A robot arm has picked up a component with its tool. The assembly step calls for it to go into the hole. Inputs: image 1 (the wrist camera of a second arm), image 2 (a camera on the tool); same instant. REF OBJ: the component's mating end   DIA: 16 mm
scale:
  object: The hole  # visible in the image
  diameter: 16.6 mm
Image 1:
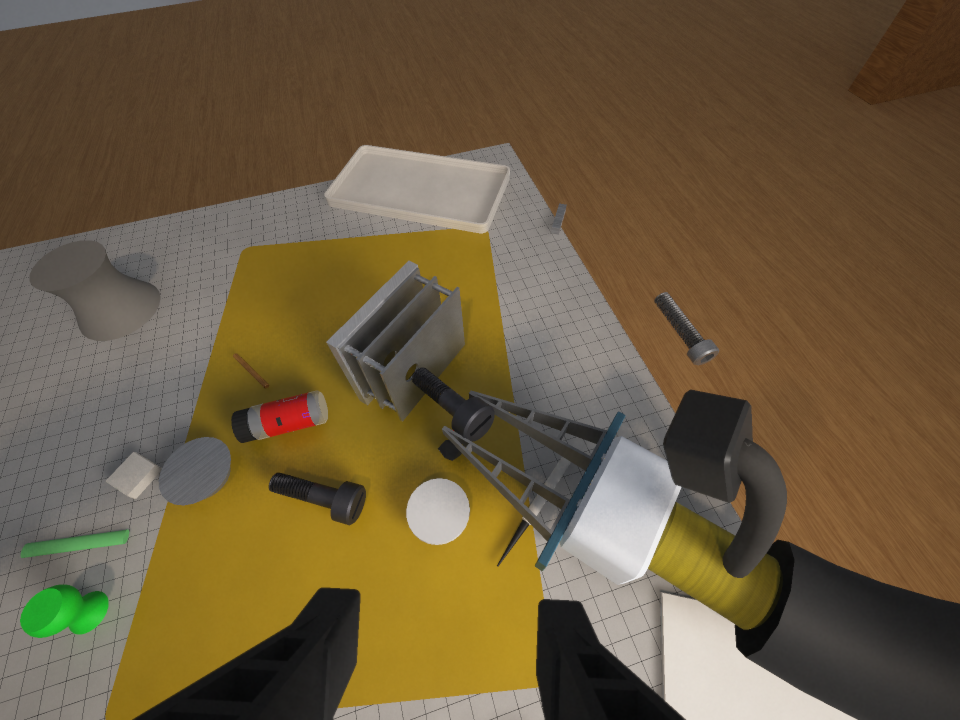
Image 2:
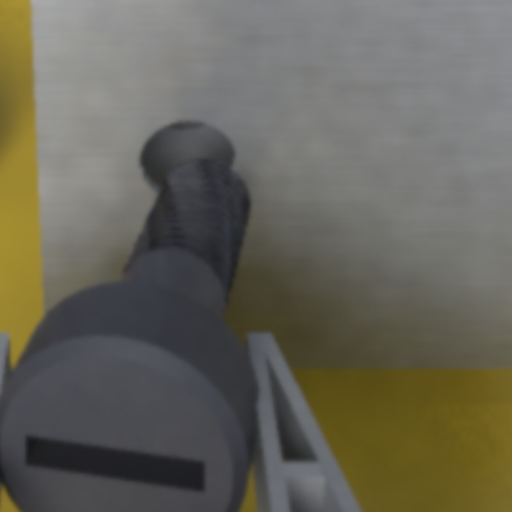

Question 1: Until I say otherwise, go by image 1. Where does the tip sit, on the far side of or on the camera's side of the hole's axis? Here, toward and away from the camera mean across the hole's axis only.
far side

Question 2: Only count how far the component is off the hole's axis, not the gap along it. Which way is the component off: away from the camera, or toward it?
away

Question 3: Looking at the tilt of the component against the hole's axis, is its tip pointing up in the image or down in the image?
up

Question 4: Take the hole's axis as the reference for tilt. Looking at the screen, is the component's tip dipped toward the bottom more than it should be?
No

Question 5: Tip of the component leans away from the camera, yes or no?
Yes
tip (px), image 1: [419, 375]
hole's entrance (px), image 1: [412, 372]
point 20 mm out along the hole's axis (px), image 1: [432, 384]
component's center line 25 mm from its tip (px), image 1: [438, 391]
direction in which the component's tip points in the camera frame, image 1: [-0.68, -0.47, 0.57]
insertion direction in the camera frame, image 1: [-0.83, -0.45, 0.33]
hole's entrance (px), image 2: [187, 161]
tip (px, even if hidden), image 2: [205, 199]
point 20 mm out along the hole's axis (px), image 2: [193, 235]
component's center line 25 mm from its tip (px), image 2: [182, 268]
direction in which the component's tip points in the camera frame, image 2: [0.20, -0.26, 0.95]
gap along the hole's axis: 3.9 mm
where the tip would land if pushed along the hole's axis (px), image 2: [204, 186]
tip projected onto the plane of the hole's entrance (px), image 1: [415, 373]

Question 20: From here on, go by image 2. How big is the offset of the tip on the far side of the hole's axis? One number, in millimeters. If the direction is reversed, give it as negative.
+5.4

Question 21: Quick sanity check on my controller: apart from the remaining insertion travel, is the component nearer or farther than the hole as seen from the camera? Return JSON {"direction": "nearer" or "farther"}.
{"direction": "farther"}
